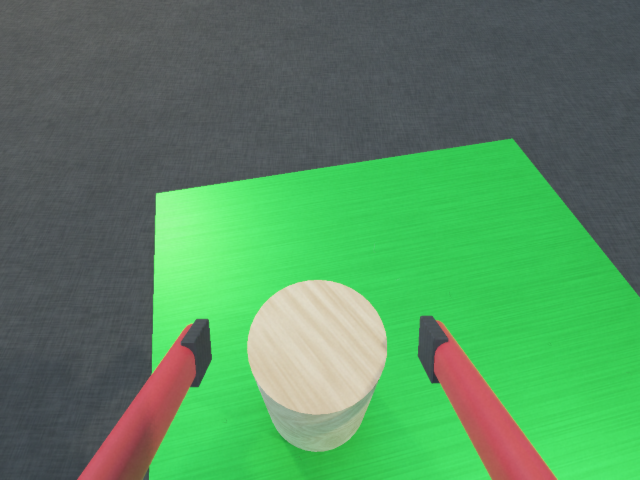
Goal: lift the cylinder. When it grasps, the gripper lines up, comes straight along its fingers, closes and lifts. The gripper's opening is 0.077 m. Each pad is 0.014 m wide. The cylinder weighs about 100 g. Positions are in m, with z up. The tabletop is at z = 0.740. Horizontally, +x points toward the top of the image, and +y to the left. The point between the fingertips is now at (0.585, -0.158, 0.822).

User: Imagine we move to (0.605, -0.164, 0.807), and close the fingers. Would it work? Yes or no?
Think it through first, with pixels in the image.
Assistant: Open fingertips: (241, 307) and (418, 305)
Their height above the table: 0.067 m
Way in: clear.
The fingers overlap it by 0.027 m from their tips.
Width at the pads: 0.052 m
Once gripped, the pads press on it about 5° from head-on.
Weight: about 100 g
Center of mass: (317, 373)
The pads can hold that.
Answer: Yes

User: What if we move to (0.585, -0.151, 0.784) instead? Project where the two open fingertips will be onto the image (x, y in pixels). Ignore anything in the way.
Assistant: (213, 372) and (385, 369)

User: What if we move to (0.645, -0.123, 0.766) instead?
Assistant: (189, 276) and (322, 275)
